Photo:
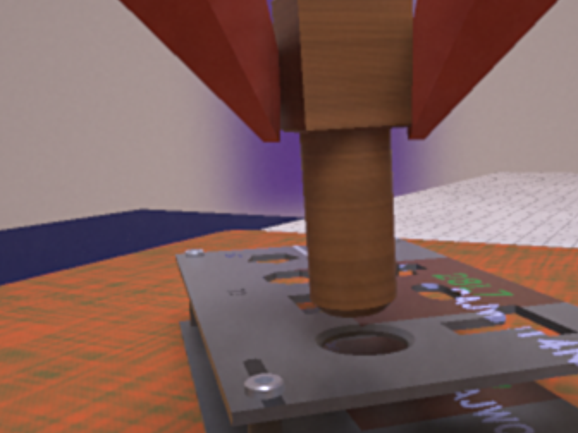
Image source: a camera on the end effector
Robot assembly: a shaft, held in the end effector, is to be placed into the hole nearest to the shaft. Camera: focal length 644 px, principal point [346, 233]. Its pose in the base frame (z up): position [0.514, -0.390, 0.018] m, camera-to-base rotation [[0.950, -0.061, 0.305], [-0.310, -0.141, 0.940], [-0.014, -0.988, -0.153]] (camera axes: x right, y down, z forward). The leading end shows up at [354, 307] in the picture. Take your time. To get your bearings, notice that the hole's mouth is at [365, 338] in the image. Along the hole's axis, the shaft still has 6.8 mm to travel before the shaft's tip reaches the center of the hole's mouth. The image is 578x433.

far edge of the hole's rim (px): [364, 325]
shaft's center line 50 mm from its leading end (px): [338, 4]
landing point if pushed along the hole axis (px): [354, 345]

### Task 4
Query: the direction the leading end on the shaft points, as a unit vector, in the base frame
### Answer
[0.05, 0.02, -1.00]

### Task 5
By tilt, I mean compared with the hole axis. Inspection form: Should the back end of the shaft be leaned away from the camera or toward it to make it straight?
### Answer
The back end should be leaned 2° away from the camera.

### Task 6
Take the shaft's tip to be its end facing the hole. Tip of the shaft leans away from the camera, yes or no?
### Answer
Yes

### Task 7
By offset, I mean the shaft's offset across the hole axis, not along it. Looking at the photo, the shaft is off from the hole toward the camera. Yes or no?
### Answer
Yes

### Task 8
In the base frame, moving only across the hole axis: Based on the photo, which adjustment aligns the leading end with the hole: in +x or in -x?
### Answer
+x

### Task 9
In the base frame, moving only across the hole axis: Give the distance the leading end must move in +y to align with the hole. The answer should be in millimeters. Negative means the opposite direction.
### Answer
3
